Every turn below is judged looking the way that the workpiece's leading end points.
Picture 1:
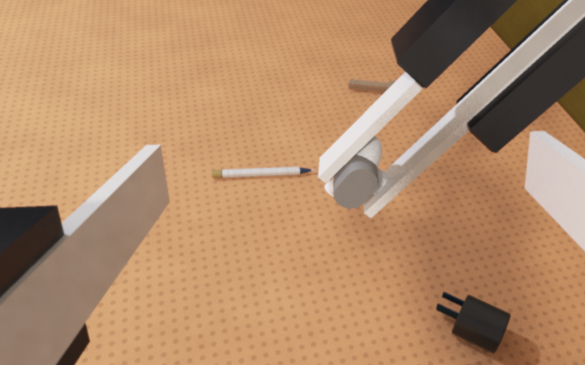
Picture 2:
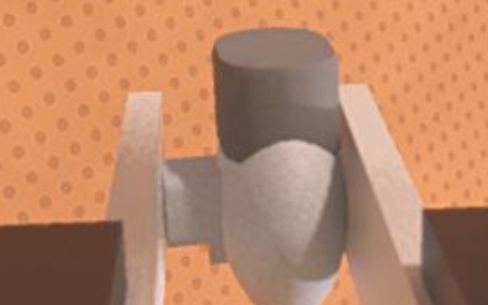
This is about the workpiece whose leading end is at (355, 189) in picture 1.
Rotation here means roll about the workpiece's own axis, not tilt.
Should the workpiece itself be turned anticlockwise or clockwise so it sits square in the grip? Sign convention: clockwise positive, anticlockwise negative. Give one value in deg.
-4.8
